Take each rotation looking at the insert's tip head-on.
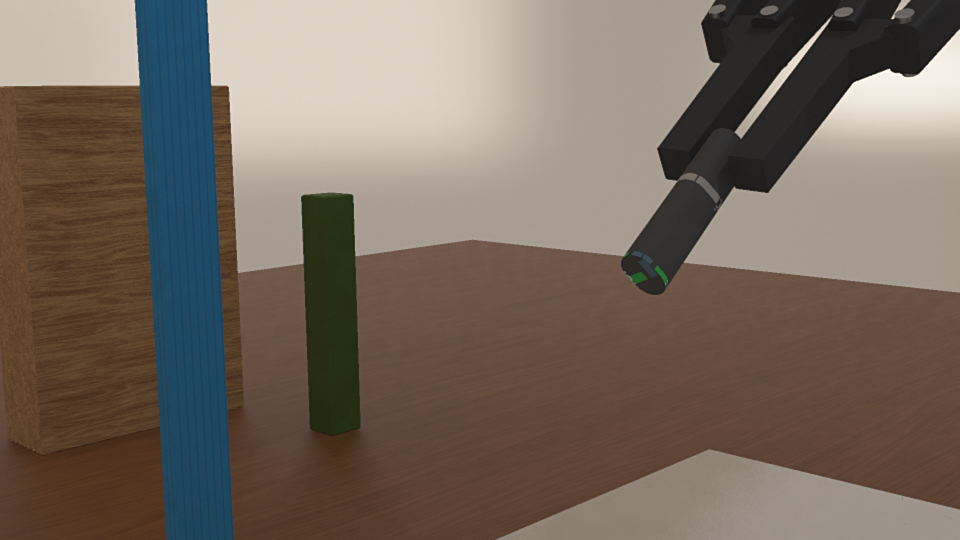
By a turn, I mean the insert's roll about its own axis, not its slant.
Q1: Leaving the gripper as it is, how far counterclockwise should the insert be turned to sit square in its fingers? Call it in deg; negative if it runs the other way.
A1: -30
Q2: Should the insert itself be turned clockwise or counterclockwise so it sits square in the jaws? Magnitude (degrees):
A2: clockwise, 30 degrees
